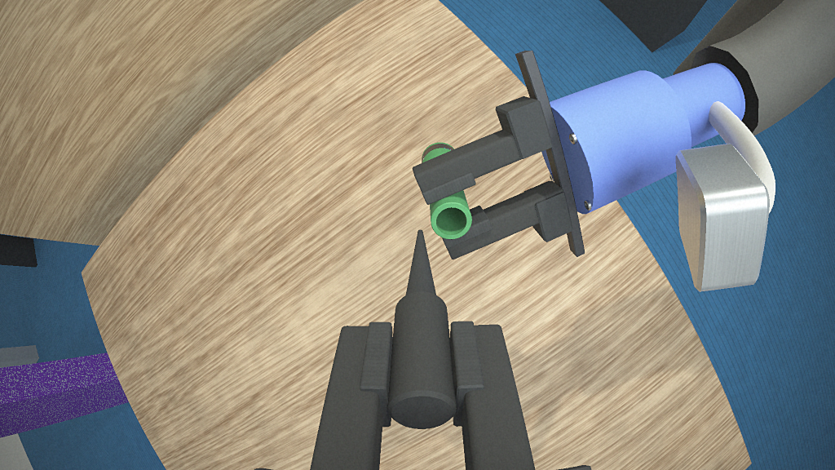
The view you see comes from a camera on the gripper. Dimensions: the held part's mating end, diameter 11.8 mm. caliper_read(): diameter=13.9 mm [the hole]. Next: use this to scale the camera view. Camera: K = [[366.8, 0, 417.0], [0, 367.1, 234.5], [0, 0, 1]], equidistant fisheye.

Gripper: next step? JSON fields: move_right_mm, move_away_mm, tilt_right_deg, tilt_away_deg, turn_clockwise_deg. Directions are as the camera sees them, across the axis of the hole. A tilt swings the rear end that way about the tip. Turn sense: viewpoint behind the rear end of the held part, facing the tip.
{"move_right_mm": 14.4, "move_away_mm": -3.6, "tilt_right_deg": 0, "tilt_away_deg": 0, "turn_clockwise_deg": 0}
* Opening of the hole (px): (451,221)
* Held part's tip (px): (420,231)
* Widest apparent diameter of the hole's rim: 31 px
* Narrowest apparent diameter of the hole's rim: 27 px
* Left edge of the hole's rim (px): (436,223)
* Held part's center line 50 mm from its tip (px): (421,300)
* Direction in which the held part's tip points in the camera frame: [0.00, -0.47, 0.88]
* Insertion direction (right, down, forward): [0.00, -0.47, 0.88]
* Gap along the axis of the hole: 0.2 mm
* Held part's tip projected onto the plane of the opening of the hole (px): (420,231)
